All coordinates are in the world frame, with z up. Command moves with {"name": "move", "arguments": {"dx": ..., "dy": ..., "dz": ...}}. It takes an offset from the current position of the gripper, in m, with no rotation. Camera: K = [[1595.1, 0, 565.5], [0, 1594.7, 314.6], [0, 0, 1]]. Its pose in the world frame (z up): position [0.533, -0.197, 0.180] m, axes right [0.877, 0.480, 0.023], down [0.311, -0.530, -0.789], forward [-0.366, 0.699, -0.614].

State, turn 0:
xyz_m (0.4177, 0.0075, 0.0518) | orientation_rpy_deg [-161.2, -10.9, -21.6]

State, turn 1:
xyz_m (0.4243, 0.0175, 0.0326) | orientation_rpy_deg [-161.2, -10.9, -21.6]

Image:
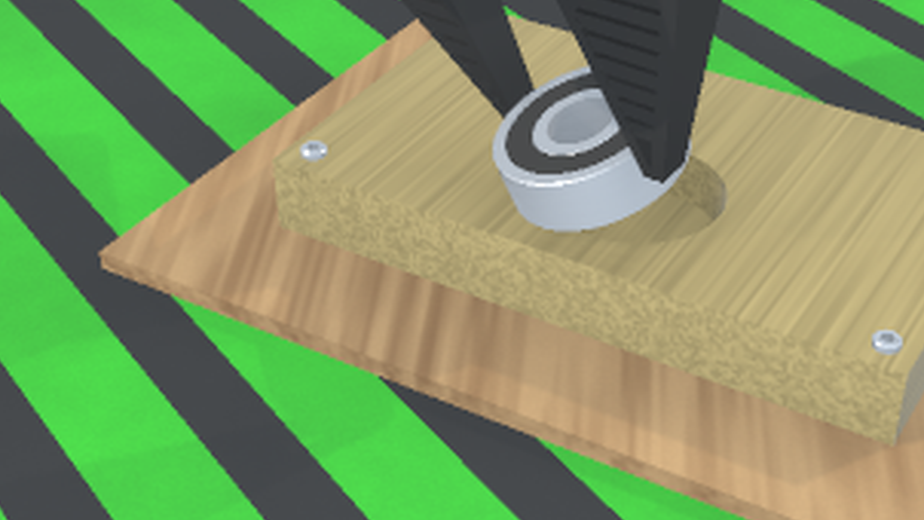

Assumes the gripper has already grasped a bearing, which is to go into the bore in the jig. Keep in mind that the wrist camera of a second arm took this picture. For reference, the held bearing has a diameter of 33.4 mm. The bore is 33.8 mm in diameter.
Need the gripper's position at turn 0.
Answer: (0.4177, 0.0075, 0.0518)

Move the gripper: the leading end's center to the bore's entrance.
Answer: {"name": "move", "arguments": {"dx": 0.0035, "dy": 0.0074, "dz": -0.0080}}

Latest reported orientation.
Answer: [-161.2, -10.9, -21.6]
